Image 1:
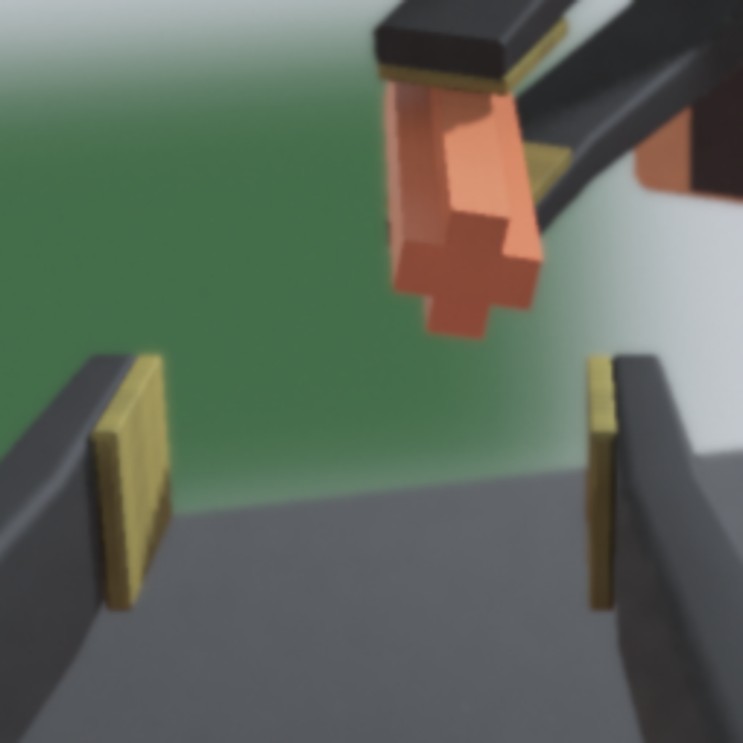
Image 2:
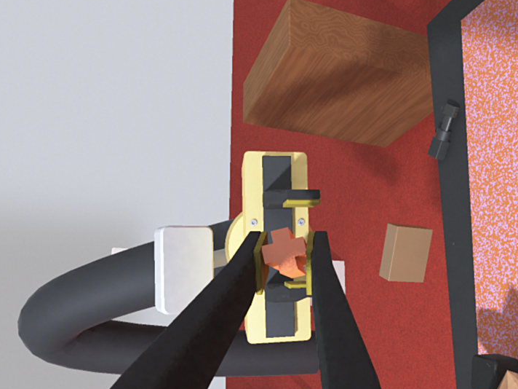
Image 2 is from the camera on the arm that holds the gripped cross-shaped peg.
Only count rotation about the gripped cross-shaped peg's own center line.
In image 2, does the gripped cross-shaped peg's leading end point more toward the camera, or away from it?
away
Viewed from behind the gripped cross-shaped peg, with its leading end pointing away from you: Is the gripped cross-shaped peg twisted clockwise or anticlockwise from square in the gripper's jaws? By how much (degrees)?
anticlockwise, 14°
